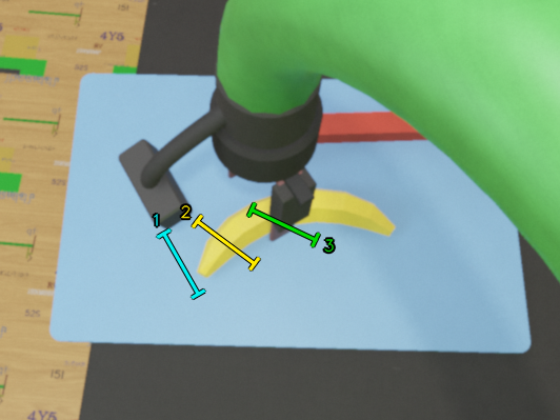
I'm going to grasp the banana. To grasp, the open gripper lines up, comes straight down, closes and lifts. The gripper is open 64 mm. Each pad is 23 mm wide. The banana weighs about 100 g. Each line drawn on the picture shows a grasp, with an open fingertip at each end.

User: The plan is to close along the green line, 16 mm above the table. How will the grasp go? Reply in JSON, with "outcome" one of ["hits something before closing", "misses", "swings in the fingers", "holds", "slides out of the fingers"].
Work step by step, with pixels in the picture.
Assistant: Open fingertips: (251, 209) and (315, 240)
Way in: a finger hits the banana at (247, 210).
Answer: {"outcome": "hits something before closing"}
